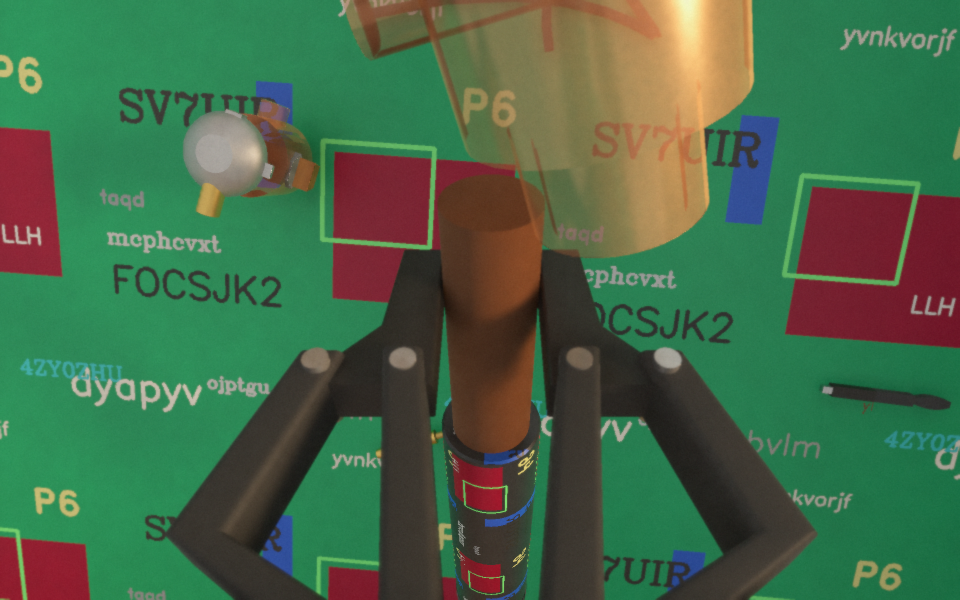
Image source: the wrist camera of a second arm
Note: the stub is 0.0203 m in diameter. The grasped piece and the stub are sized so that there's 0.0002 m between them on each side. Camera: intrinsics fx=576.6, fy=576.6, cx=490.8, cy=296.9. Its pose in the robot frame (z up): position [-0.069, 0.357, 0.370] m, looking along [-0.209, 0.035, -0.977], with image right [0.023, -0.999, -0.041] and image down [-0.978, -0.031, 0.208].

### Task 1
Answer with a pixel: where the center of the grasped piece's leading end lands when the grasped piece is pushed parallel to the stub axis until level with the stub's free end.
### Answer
(610, 255)

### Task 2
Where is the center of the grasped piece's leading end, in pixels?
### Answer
(617, 210)

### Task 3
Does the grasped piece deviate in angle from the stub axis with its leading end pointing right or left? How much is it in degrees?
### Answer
right, 16.5°

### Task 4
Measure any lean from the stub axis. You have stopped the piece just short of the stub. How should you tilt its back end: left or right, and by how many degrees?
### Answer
Right, 16.5°

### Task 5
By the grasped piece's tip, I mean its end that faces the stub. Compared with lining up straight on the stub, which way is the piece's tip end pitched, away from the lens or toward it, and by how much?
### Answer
Toward the lens, 4.4°

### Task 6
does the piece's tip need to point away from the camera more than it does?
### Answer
yes

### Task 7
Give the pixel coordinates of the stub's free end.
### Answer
(491, 201)

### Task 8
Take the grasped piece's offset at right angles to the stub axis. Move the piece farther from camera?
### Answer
Yes

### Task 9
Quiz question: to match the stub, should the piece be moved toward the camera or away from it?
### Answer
Away from it

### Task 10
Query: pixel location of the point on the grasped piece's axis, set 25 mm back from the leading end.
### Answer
(588, 45)

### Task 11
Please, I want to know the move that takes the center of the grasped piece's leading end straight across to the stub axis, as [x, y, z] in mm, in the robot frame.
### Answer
[7.9, 20.5, -14.1]

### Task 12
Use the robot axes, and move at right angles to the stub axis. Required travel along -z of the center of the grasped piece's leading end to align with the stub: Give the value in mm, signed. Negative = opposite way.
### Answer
+14.1

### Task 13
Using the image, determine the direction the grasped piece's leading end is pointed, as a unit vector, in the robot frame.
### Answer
[-0.88, -0.28, -0.38]

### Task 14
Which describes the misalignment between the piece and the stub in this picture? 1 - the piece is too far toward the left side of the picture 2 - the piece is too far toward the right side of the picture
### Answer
2

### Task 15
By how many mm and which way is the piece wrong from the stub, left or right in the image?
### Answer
21.6 mm right

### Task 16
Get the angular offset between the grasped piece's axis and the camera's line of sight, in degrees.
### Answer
61.8°

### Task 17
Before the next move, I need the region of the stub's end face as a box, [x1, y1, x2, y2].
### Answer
[437, 174, 545, 231]

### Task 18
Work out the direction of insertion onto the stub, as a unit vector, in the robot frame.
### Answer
[-0.87, 0.00, -0.49]
